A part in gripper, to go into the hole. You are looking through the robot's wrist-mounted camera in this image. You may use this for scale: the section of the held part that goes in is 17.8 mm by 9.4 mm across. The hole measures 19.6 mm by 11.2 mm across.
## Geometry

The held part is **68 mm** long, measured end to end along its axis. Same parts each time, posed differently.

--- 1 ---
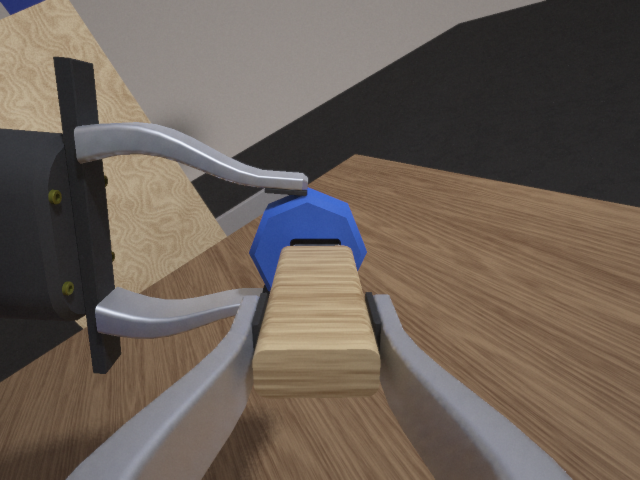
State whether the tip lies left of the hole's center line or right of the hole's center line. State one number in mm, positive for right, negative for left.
0.4
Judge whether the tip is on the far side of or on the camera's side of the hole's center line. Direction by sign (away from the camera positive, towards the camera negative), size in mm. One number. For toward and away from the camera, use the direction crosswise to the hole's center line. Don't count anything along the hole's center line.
0.2
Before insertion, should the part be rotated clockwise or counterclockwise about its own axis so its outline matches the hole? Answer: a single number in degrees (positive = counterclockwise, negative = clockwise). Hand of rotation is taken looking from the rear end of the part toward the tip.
0
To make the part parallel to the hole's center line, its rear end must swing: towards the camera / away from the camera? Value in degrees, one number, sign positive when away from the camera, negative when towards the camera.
0
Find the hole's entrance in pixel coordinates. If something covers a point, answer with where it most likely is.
(315, 252)
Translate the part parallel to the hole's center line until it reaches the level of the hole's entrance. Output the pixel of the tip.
(316, 252)

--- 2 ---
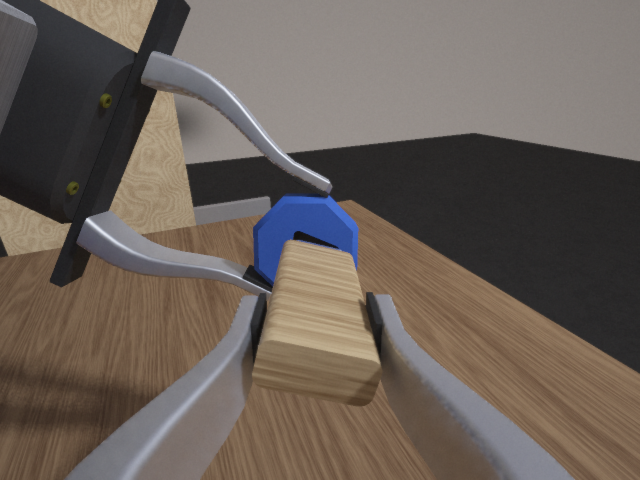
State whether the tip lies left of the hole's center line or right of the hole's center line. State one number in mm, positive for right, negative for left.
1.4
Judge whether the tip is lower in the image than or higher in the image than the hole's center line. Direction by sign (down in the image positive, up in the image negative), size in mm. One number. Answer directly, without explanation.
-1.0
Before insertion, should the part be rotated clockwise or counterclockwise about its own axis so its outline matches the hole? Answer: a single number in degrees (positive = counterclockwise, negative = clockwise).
-9
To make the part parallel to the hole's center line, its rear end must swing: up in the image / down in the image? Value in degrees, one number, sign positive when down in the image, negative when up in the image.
-6
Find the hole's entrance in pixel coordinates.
(313, 251)
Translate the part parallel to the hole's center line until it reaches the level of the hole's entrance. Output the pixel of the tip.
(316, 248)
